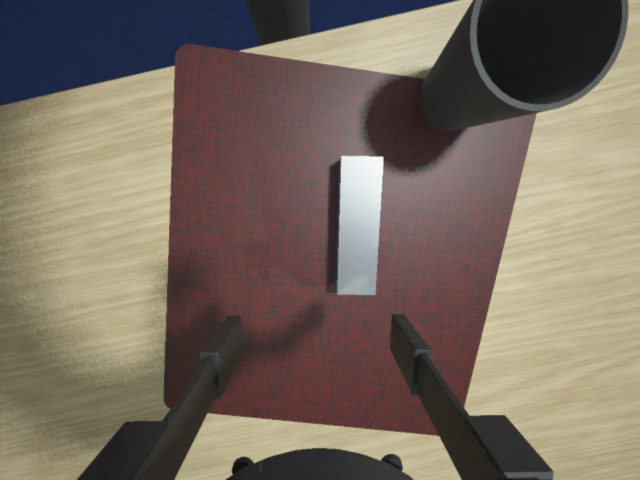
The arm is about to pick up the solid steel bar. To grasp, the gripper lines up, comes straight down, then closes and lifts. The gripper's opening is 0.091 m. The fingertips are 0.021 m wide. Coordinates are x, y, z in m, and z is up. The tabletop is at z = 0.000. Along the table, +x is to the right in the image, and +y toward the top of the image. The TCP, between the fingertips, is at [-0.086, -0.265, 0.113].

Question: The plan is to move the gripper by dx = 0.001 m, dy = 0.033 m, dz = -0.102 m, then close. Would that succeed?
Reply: No

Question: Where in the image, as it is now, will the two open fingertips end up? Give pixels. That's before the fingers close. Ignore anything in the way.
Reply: [270, 247] and [363, 247]

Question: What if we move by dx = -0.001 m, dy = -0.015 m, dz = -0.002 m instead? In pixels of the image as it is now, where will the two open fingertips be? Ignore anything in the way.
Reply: [242, 355] and [387, 353]

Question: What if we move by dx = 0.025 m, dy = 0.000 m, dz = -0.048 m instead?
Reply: [290, 302] and [405, 301]
